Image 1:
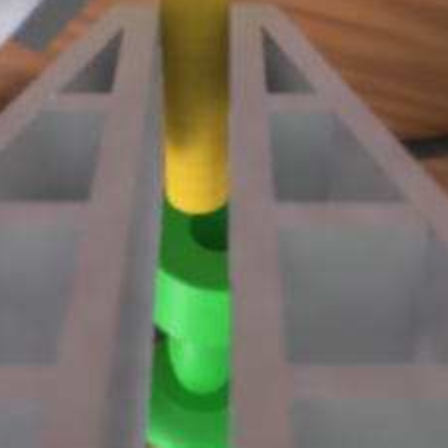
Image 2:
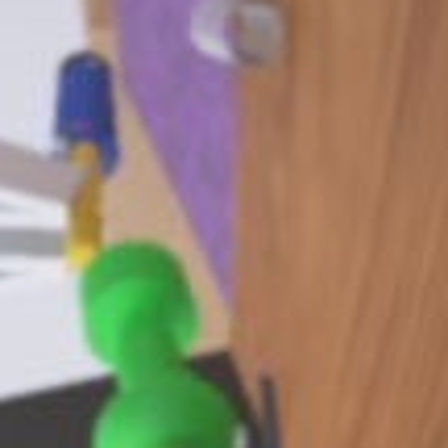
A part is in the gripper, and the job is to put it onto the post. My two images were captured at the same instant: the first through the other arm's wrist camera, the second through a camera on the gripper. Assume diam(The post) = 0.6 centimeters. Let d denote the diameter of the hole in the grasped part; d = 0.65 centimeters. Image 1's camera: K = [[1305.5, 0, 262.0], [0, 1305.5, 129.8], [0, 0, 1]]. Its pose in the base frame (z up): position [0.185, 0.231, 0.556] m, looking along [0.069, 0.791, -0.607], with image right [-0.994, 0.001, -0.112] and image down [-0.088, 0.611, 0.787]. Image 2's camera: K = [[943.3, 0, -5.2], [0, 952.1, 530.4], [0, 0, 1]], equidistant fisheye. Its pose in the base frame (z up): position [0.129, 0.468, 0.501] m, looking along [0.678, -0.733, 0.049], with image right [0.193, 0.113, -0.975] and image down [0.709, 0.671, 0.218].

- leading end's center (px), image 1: (218, 228)
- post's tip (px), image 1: (198, 195)
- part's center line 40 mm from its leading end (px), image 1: (196, 423)
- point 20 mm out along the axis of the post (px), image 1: (200, 330)
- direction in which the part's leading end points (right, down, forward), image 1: [0.10, -0.68, -0.72]
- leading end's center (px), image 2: (131, 286)
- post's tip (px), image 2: (85, 261)
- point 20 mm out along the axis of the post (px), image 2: (85, 328)
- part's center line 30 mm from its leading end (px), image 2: (163, 423)
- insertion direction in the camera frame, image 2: [0.08, -0.70, 0.71]
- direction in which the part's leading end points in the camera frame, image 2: [-0.02, -0.75, 0.66]
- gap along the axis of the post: 11.4 mm
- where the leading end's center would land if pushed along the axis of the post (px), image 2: (129, 250)
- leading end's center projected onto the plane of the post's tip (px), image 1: (218, 148)
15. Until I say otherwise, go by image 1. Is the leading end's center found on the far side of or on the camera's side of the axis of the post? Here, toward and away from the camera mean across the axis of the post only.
far side
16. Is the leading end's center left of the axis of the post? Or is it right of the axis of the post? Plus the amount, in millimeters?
right, 2.1 mm
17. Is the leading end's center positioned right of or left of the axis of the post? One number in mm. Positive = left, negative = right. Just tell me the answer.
-2.1
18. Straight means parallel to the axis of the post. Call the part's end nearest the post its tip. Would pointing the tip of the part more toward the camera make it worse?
Yes
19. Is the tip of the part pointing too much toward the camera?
Yes
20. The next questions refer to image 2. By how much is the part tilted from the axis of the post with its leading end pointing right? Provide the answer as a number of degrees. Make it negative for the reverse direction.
-5
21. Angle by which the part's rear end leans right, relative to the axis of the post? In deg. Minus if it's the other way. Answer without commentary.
5
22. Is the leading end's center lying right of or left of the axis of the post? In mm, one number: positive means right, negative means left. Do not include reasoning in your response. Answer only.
7.0
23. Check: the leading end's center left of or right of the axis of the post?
right
